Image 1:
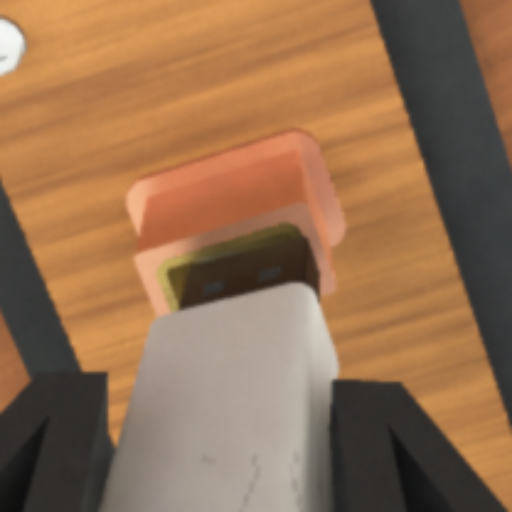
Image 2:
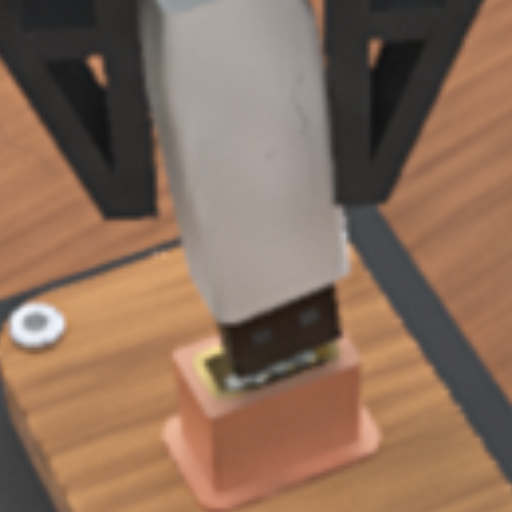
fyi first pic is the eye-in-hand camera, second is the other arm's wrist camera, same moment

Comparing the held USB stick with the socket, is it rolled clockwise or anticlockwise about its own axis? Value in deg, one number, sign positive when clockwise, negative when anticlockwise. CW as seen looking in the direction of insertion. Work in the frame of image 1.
1

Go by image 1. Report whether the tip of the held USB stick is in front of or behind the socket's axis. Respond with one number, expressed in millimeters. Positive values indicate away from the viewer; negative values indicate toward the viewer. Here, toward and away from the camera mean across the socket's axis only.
-0.7

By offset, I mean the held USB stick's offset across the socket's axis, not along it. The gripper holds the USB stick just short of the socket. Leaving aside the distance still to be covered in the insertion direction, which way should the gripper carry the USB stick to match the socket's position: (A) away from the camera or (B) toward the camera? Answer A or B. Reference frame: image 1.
A

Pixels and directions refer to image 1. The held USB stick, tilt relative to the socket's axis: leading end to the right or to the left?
right

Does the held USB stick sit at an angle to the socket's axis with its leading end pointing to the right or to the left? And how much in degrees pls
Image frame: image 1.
5° right

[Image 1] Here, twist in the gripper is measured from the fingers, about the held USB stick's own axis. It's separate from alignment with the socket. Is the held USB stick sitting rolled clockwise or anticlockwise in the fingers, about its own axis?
anticlockwise

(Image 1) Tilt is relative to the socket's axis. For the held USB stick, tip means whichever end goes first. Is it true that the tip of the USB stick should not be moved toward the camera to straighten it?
Yes

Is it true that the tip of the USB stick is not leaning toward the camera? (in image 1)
No
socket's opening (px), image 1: (235, 273)
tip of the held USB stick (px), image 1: (254, 269)
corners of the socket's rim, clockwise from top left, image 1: (164, 269), (289, 230), (307, 276), (182, 315)
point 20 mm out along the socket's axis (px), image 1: (234, 394)
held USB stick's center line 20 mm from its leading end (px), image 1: (235, 400)
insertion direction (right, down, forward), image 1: [0.01, -0.25, 0.97]
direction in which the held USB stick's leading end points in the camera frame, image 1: [0.09, -0.29, 0.95]
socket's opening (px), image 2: (267, 357)
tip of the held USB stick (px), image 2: (283, 345)
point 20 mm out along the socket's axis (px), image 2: (259, 222)
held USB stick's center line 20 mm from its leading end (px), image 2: (260, 218)
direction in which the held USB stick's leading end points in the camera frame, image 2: [0.05, 0.55, 0.83]
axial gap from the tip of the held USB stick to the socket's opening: 0.7 mm
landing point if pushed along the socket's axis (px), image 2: (283, 350)
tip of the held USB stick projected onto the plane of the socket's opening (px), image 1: (254, 266)
